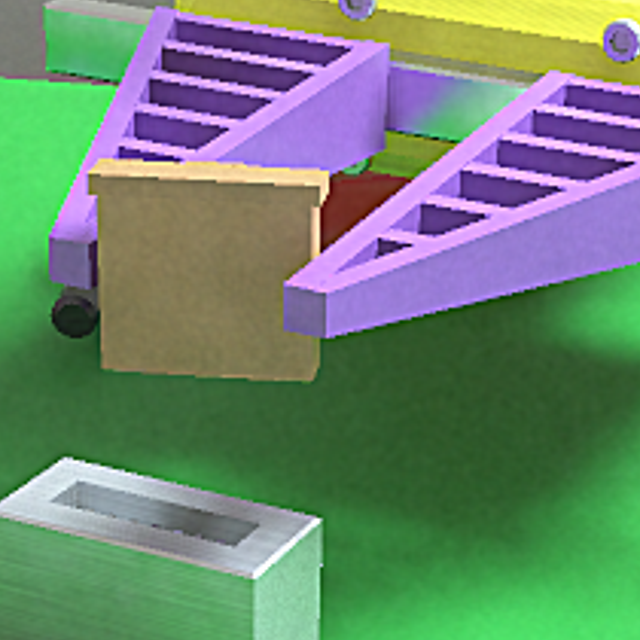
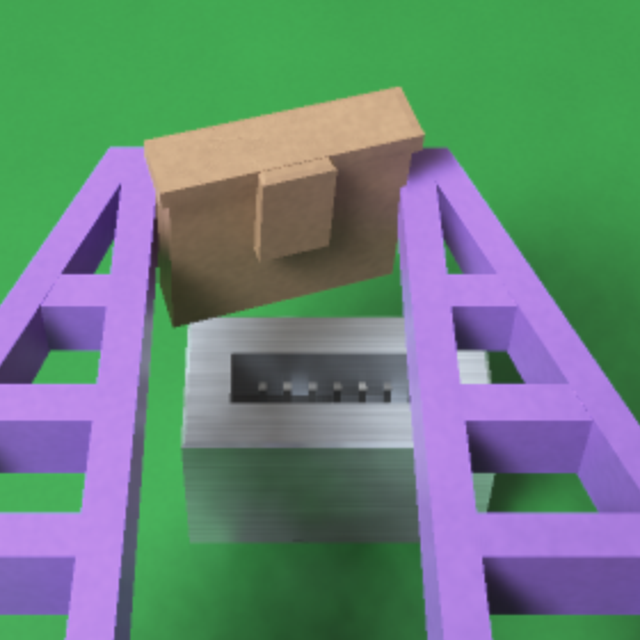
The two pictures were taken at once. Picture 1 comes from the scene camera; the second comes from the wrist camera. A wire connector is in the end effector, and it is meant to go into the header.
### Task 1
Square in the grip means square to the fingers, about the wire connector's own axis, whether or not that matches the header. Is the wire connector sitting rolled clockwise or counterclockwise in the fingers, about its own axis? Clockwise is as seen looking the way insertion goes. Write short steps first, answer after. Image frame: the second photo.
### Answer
Across its leading end, its midline runs from (165, 306) to (382, 253)
Square in the fingers, that would run from (162, 277) to (389, 282)
So it's rolled about 18° counterclockwise
Answer: Counterclockwise

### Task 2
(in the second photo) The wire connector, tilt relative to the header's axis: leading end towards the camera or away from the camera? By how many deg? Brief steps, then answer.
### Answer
If it were straight, the wire connector would be seen about 36° from end-on
It's seen about 35° from end-on
Its top leans 36 - 35 = 1° towards the camera, so its leading end points away from the camera
Answer: Away, 1°

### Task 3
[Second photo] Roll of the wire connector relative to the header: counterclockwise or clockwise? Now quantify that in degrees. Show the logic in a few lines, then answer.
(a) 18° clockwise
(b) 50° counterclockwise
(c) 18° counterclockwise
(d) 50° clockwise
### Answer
Across its leading end, its midline runs from (165, 306) to (382, 253)
Matched to the header, that would run from (162, 277) to (389, 282)
So it's rolled about 18° counterclockwise
Answer: c

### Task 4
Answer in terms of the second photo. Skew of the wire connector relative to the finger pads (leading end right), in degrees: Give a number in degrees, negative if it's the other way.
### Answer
-2
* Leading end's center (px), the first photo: (211, 368)
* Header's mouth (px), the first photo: (154, 512)
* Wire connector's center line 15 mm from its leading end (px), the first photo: (209, 219)
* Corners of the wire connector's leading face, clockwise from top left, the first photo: (113, 354), (320, 365), (312, 383), (102, 371)
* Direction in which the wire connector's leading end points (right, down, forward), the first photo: [-0.03, 0.92, 0.39]
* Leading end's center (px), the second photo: (276, 279)
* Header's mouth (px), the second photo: (338, 377)
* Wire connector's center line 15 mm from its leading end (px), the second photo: (282, 174)
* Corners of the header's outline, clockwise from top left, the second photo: (231, 352), (442, 352), (448, 403), (229, 403)
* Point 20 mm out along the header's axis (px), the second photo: (344, 253)
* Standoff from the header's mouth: 16.8 mm
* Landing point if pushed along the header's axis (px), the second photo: (276, 382)
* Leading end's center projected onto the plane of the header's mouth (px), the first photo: (210, 523)

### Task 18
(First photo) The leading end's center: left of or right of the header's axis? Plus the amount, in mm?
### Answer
Right, 5.6 mm

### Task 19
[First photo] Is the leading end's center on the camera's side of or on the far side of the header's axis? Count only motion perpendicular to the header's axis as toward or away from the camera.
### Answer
Camera's side
